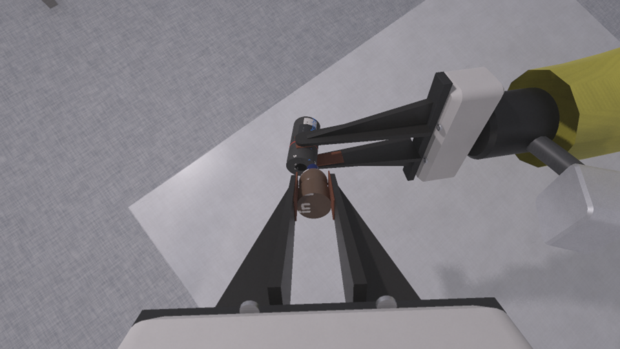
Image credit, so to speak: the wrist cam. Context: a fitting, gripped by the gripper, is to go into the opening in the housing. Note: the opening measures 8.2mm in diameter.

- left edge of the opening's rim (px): (295, 166)
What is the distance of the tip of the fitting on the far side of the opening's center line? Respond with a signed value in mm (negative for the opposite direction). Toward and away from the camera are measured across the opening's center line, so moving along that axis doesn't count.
-16
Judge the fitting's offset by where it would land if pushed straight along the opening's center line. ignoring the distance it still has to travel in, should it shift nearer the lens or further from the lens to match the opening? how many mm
further from the lens, 16 mm
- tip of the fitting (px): (312, 168)
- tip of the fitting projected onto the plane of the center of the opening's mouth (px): (314, 153)
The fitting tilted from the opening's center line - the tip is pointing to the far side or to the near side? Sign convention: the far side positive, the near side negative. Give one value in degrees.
16
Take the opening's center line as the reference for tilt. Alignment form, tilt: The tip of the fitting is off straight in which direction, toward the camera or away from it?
The tip is off straight by 16° away from the camera.
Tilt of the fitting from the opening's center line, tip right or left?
left
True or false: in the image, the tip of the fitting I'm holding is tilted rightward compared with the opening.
False
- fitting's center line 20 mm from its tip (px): (313, 188)
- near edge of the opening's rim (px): (301, 163)
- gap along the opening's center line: 12 mm
